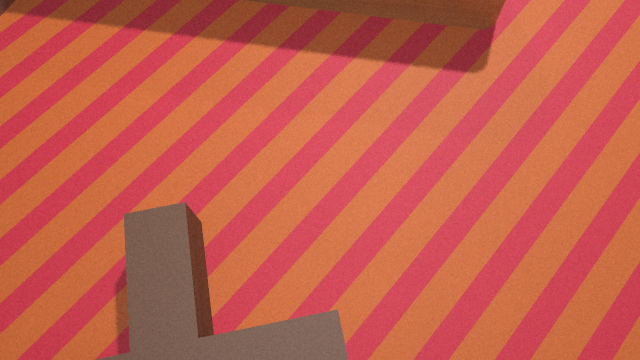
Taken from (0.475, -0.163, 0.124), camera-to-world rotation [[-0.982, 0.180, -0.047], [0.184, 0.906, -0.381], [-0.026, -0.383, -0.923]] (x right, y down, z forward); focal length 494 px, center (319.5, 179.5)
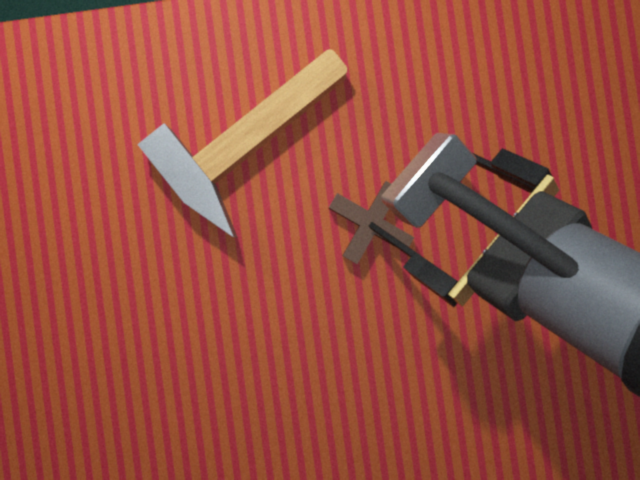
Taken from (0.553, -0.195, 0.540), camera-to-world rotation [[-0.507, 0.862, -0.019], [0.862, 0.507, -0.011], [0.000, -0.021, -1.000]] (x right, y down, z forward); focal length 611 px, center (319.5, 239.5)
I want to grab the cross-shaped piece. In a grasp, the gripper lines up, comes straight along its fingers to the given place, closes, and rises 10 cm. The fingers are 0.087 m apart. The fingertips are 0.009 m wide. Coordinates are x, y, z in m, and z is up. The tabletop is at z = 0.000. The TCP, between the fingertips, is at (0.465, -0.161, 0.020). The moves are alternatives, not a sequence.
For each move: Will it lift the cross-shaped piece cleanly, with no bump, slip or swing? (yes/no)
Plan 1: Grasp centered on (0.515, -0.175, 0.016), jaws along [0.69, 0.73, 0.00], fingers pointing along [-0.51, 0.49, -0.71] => no
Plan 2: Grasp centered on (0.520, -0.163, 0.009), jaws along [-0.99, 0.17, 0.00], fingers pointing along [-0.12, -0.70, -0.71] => yes
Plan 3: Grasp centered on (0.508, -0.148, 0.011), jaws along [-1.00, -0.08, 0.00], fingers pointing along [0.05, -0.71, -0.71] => yes
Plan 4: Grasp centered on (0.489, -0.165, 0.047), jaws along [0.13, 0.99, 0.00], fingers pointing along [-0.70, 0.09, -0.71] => no
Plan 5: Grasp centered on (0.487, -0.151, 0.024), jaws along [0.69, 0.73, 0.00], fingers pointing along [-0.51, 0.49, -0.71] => no
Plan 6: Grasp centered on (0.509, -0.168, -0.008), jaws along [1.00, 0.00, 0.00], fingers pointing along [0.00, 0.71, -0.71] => no
